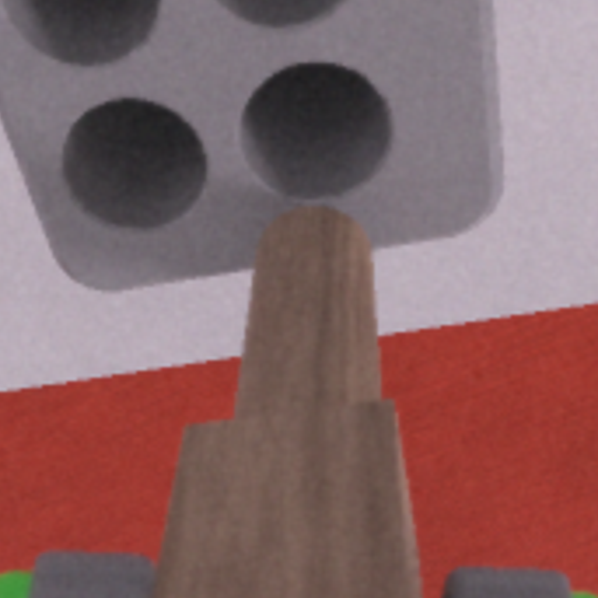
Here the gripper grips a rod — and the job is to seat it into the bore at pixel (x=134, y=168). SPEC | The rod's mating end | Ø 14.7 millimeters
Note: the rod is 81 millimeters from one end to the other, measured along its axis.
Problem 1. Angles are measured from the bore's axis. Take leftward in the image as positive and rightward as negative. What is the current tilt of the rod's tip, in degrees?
-3°
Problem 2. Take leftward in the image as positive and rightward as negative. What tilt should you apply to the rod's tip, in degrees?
3°
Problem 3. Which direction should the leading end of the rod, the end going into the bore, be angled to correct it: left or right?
left
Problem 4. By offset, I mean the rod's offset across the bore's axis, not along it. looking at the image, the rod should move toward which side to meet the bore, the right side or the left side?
the left side
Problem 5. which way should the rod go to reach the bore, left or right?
left
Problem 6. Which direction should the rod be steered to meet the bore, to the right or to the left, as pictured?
It should be steered to the left.
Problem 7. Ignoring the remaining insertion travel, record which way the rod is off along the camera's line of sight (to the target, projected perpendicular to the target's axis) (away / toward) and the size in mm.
Away, 9.8 mm
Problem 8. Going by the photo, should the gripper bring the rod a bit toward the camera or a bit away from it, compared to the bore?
A bit toward the camera, 9.8 mm.
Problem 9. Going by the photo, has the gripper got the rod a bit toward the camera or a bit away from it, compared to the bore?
A bit away from the camera, 9.8 mm.
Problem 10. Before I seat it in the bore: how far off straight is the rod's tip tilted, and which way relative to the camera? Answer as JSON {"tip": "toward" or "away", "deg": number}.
{"tip": "away", "deg": 6}
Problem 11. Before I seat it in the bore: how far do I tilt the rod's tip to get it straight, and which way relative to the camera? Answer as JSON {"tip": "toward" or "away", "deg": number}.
{"tip": "toward", "deg": 6}
